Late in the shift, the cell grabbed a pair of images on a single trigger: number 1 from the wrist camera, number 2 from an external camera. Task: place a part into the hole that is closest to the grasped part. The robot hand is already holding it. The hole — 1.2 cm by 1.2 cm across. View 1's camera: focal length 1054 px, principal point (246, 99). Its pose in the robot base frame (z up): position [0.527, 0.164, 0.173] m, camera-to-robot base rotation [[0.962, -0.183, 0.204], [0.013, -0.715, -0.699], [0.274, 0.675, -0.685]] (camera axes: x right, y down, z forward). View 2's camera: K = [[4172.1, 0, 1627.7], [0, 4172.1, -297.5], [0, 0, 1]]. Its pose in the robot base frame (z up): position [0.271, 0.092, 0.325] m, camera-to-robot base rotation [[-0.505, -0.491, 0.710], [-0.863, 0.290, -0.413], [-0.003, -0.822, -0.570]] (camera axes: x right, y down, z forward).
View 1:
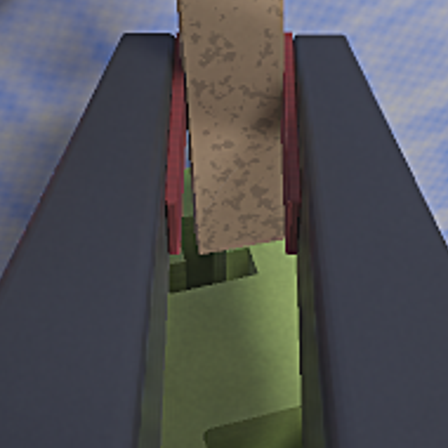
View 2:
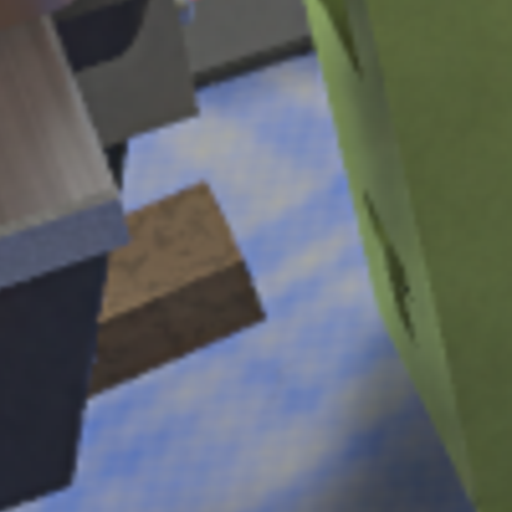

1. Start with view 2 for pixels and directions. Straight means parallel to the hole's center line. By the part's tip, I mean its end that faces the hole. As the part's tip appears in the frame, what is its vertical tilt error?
Tip tilted up
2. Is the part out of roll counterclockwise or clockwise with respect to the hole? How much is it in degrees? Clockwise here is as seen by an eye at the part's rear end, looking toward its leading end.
clockwise, 4 degrees
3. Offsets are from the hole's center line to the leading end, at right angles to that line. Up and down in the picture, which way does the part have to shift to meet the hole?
Down
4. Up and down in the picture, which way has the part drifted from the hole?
Up
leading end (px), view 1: (233, 218)
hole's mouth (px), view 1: (203, 248)
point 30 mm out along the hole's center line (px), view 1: (199, 87)
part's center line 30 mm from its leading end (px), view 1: (224, 19)
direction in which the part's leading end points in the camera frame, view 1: [0.03, 0.78, 0.63]
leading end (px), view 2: (243, 261)
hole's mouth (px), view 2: (395, 278)
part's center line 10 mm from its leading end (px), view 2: (123, 313)
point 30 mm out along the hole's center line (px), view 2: (26, 407)
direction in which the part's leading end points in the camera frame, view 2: [0.85, -0.38, 0.36]
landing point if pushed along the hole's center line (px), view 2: (375, 215)
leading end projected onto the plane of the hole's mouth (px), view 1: (233, 271)
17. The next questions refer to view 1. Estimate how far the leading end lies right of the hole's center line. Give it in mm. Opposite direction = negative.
4.0
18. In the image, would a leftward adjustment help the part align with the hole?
Yes
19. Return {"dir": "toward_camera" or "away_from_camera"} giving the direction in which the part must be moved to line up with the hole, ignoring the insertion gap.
{"dir": "away_from_camera"}
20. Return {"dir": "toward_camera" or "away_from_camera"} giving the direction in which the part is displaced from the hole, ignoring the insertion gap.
{"dir": "toward_camera"}
